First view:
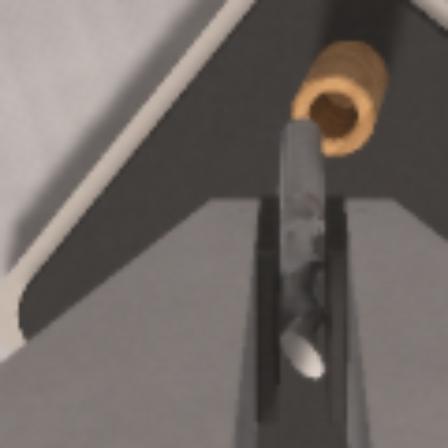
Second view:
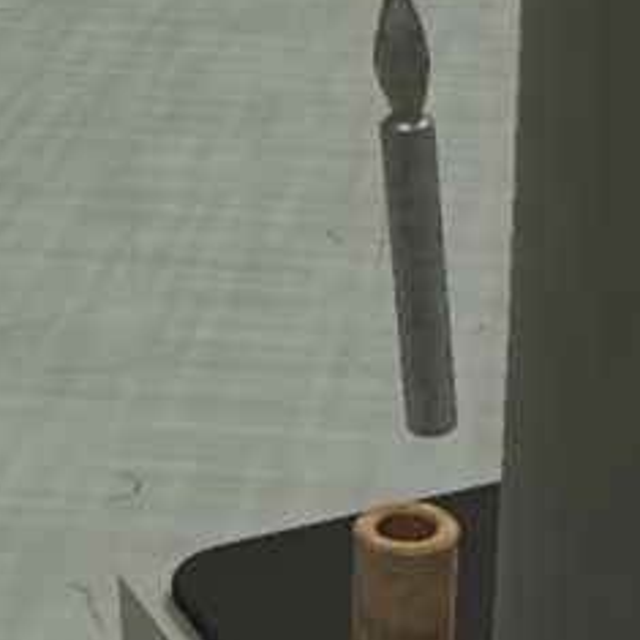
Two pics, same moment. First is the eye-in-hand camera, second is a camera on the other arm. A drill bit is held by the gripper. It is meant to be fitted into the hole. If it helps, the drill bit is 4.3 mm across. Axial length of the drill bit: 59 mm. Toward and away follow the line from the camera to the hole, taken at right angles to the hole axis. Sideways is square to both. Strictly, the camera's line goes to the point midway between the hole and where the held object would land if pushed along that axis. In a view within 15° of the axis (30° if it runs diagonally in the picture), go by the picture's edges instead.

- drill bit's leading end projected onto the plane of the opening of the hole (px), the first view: x=313, y=113
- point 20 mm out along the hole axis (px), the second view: x=412, y=312
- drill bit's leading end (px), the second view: x=432, y=429
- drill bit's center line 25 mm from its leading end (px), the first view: x=301, y=211
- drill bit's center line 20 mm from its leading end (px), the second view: x=413, y=198
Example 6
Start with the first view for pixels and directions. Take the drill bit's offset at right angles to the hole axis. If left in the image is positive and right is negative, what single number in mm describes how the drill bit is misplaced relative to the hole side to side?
+2.1 mm
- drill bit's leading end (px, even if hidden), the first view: x=301, y=137
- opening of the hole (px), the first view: x=332, y=115
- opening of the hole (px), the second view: x=406, y=524
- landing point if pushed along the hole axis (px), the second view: x=428, y=531
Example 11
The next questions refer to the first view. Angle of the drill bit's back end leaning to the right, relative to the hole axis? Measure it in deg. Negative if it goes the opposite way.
7
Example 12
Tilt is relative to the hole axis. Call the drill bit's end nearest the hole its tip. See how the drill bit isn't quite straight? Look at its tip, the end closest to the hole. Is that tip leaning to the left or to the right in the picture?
Left
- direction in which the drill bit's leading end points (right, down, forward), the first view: [0.00, -0.17, 0.99]
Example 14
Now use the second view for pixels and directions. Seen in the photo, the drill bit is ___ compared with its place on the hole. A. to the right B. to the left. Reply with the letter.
A
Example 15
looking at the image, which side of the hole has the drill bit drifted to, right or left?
right
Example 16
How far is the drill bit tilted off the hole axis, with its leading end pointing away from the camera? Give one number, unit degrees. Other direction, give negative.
-3
